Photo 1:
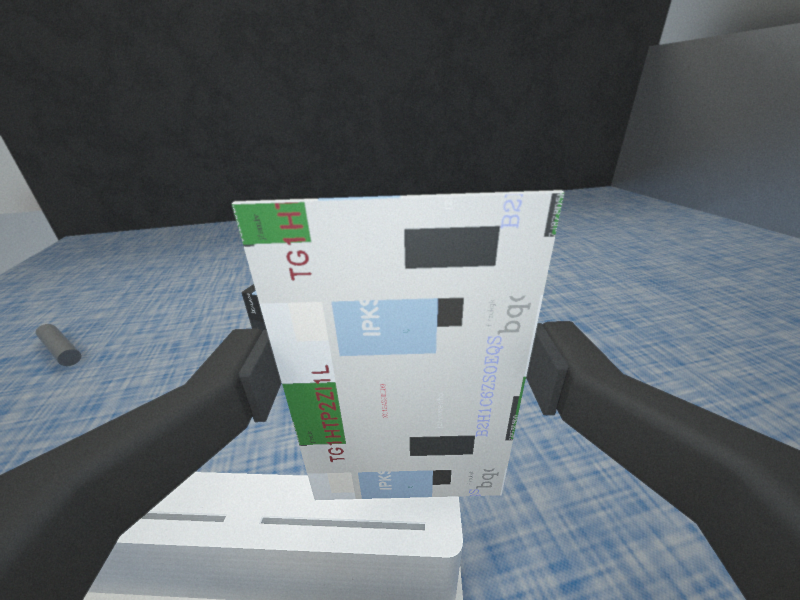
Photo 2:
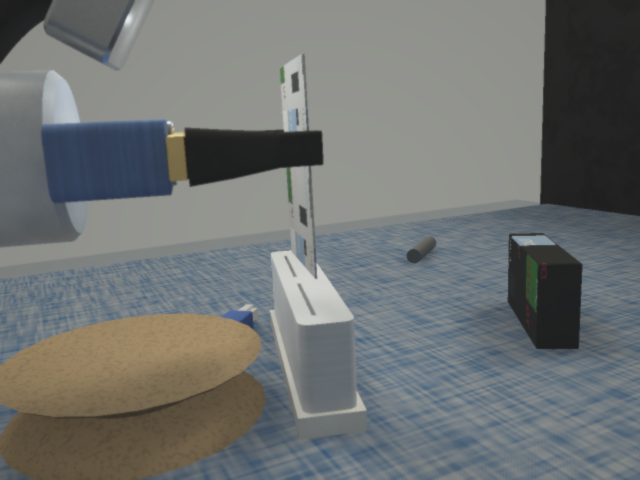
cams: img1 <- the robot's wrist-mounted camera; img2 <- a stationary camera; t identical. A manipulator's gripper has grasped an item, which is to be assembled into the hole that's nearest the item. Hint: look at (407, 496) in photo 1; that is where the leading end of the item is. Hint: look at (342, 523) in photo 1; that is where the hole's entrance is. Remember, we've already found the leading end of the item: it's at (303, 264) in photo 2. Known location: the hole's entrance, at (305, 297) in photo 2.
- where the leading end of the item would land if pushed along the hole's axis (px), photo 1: (408, 535)
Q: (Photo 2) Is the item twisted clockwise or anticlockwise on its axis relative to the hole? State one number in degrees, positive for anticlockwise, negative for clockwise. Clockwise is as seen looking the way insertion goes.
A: 3
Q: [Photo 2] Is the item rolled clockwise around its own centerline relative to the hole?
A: no
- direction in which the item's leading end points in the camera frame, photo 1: [0.03, 0.86, 0.51]
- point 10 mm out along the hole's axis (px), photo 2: (304, 277)
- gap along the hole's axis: 21.9 mm
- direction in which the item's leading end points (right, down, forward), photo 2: [0.05, 0.98, 0.20]
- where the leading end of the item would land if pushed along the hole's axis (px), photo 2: (305, 312)
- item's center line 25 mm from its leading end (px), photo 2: (299, 208)
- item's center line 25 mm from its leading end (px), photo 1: (405, 440)
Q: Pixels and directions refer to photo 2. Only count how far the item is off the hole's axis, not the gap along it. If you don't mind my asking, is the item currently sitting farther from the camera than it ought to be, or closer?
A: closer
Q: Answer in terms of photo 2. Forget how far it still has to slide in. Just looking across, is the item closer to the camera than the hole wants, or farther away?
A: closer
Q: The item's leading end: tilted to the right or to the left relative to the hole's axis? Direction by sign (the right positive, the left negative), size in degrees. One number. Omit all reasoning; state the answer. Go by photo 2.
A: 0
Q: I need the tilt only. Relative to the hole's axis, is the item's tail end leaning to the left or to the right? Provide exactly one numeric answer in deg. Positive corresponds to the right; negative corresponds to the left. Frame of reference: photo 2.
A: 0
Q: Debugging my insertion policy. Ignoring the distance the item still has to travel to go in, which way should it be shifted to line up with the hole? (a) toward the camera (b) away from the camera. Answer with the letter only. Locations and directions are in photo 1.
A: b
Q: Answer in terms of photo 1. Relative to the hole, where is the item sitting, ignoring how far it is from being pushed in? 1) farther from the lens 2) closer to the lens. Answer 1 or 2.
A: 2
